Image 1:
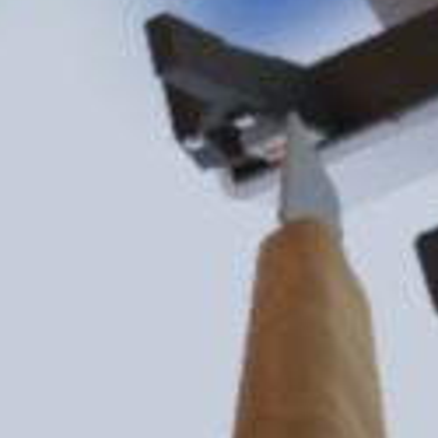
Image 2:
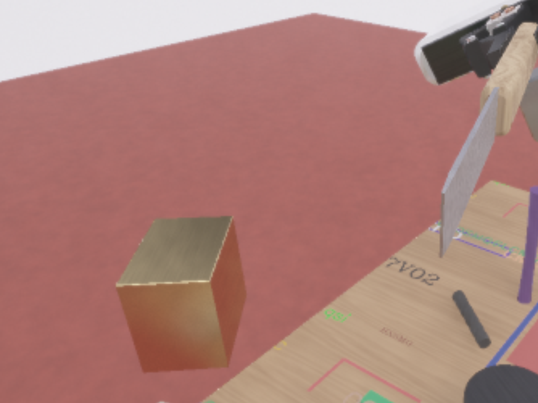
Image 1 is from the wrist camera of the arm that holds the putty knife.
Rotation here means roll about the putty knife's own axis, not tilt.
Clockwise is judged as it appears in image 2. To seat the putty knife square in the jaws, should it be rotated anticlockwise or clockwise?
Anticlockwise
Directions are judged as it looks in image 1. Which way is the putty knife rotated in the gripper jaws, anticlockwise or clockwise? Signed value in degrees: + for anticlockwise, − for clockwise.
28
